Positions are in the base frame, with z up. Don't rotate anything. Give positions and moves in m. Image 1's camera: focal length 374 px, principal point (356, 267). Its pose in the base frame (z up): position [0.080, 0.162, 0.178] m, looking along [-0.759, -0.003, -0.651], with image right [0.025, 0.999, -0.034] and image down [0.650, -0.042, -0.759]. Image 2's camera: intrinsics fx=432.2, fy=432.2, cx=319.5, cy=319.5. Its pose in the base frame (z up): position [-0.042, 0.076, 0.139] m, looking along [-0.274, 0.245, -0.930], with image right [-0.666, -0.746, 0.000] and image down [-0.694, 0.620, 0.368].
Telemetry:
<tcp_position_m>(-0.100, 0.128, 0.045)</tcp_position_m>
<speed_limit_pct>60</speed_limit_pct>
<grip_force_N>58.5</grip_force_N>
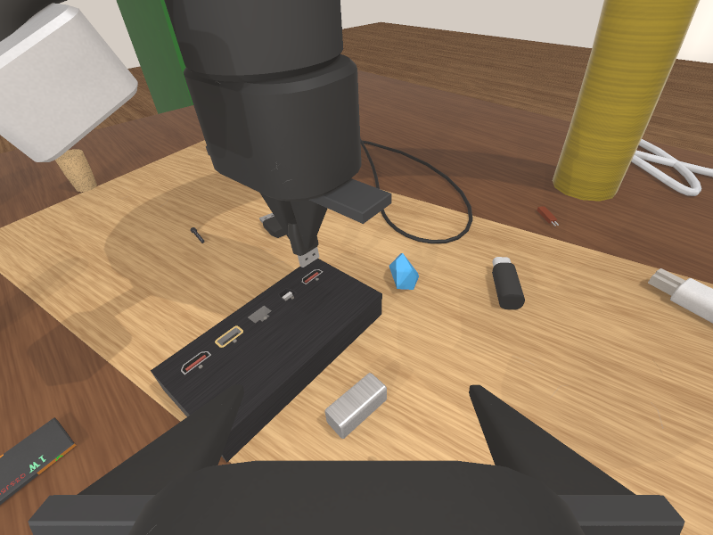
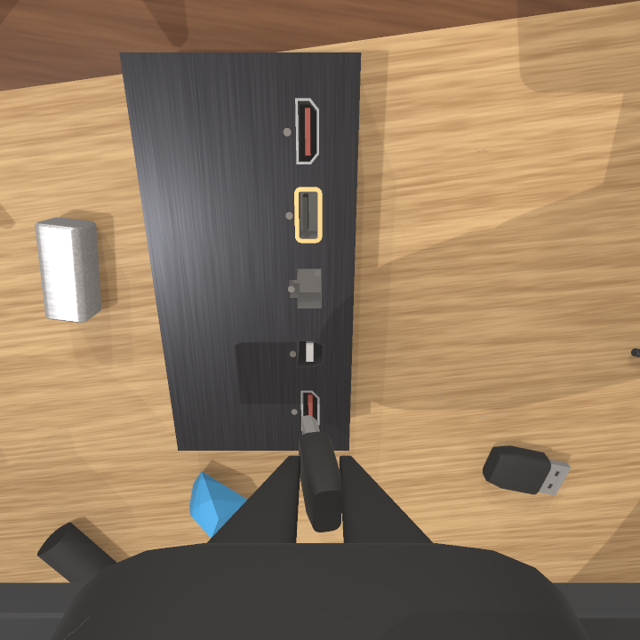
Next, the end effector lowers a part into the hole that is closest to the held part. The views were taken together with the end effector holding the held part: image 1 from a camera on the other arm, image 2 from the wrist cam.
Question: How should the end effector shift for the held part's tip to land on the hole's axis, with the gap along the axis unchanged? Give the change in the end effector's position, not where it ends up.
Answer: (0.000, 0.000, 0.000)
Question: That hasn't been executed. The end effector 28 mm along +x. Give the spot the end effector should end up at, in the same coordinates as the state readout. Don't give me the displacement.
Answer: (-0.072, 0.128, 0.045)
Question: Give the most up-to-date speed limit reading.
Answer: 60%
